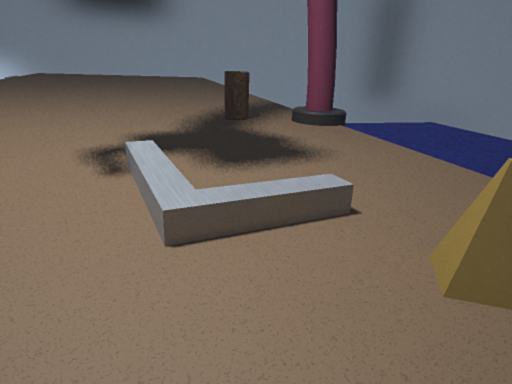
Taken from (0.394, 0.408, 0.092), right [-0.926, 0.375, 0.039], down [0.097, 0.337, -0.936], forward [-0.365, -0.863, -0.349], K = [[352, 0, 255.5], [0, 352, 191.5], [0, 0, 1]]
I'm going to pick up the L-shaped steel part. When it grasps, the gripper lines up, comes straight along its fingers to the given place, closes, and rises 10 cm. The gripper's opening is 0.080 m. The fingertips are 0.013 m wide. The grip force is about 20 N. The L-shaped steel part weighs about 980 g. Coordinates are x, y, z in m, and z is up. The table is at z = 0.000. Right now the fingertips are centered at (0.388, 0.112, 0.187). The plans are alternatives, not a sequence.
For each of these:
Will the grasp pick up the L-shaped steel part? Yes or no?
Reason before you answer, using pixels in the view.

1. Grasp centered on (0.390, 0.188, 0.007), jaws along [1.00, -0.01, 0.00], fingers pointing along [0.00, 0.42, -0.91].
Open fingertips: (53, 206) and (189, 193)
Their height above the table: 0.007 m
Way in: clear.
The fingers overlap it by 0.018 m from their tips.
Width at the pads: 0.023 m
Once gripped, the pads press on it head-on.
Weight: about 980 g
Center of mass: (198, 186)
The pads can hold that.
Answer: Yes

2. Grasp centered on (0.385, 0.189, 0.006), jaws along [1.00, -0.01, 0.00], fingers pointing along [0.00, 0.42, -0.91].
Open fingertips: (62, 207) and (196, 194)
Their height above the table: 0.006 m
Way in: clear.
The fingers overlap it by 0.018 m from their tips.
Width at the pads: 0.023 m
Once gripped, the pads press on it head-on.
Weight: about 980 g
Center of mass: (198, 186)
The pads can hold that.
Answer: Yes
